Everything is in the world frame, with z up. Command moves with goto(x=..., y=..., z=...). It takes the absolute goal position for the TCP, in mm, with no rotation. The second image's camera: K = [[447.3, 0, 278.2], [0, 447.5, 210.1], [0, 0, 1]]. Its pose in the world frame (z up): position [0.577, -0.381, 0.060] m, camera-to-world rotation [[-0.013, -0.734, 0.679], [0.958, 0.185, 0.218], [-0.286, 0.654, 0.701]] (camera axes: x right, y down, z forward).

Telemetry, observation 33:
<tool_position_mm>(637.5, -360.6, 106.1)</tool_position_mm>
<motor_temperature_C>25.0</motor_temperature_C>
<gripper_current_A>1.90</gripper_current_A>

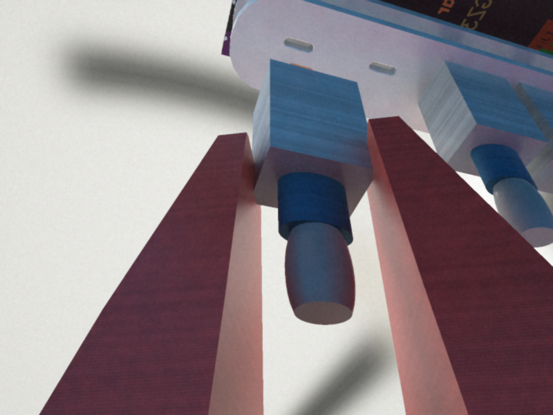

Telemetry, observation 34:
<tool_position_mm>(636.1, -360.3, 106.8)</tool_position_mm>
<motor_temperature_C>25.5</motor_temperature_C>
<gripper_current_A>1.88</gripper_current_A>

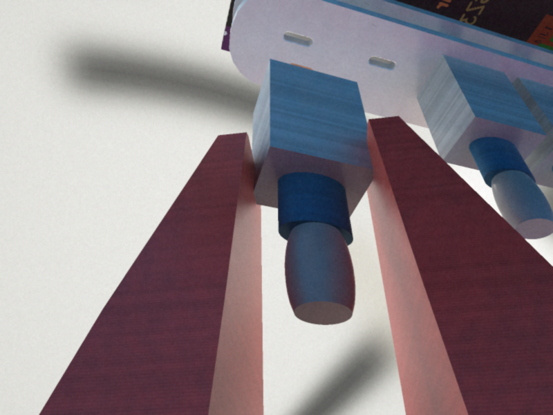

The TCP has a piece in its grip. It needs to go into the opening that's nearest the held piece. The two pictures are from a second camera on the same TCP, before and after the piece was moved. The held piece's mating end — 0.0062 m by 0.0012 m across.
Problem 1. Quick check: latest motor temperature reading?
25.5 C
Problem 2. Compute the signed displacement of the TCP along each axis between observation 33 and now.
(-1.4, 0.3, 0.7)
